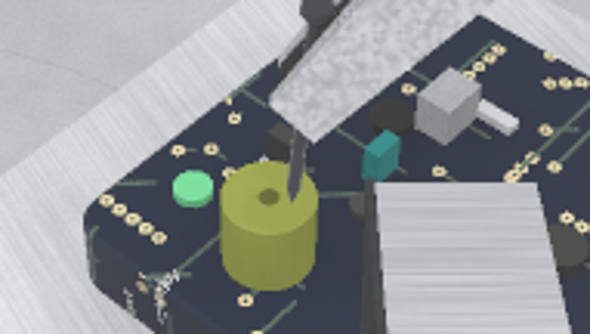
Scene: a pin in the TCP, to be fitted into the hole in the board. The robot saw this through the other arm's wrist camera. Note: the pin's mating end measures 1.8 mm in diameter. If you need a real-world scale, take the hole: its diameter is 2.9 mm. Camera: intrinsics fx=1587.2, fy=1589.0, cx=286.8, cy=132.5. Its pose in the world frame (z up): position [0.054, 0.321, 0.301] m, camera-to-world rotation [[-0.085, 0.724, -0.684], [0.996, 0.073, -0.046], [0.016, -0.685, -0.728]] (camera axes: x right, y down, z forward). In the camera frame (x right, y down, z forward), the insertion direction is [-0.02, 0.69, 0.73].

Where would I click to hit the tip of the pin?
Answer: (291, 202)
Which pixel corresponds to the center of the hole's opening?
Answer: (269, 197)
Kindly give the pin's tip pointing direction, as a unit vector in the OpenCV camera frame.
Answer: [-0.09, 0.72, 0.69]
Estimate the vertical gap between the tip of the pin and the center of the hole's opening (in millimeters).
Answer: 5.4 mm
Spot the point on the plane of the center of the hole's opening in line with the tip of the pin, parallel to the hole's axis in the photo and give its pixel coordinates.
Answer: (290, 229)
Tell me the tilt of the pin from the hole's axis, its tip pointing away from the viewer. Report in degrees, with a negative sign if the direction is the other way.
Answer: -3
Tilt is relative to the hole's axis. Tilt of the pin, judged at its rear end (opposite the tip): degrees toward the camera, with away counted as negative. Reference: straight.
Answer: -3°
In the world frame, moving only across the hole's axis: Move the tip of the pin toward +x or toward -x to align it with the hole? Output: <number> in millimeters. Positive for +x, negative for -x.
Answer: -5.2
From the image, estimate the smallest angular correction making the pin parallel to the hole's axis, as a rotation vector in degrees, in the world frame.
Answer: [4, 3, 0]
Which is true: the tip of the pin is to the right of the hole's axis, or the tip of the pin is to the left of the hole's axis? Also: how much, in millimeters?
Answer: Right, 2.9 mm
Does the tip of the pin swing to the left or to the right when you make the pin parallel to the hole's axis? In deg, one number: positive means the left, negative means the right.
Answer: -4
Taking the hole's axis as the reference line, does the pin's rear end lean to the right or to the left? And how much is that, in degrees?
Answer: Right, 4°
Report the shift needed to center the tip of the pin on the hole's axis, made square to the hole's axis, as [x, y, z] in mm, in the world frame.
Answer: [-5.2, -3.3, 0.0]
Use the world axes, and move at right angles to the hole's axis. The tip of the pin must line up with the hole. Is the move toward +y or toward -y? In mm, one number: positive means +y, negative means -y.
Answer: -3.3
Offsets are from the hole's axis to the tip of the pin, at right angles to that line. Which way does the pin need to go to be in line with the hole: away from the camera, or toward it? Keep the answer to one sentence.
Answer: It needs to go away from the camera.
